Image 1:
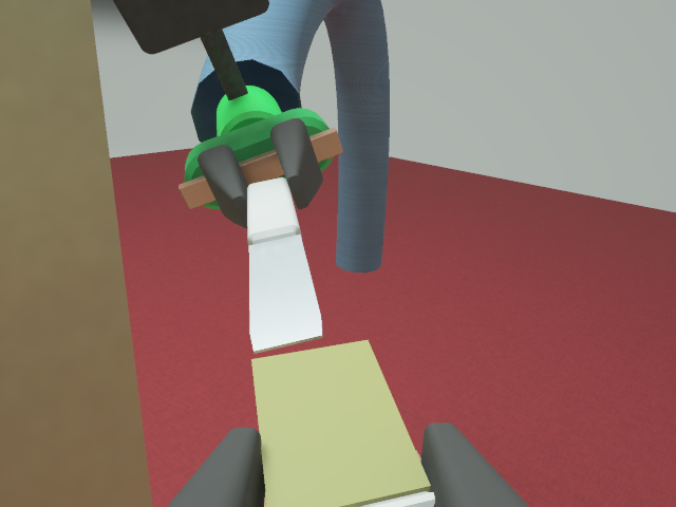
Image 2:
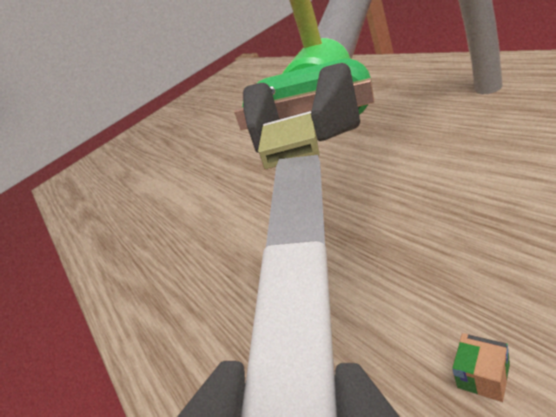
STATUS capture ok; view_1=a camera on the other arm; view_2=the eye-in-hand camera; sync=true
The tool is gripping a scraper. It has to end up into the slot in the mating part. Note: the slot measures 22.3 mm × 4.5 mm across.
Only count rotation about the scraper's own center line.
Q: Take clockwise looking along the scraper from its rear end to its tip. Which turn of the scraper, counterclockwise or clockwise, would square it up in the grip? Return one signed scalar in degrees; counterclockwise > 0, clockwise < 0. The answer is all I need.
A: -8

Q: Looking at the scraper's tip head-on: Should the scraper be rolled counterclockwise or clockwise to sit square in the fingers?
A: Counterclockwise

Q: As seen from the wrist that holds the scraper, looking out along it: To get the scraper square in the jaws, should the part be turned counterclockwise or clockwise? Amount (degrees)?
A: Clockwise, 8°

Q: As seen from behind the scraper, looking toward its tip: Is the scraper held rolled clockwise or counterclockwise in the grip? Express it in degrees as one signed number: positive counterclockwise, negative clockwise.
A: 8
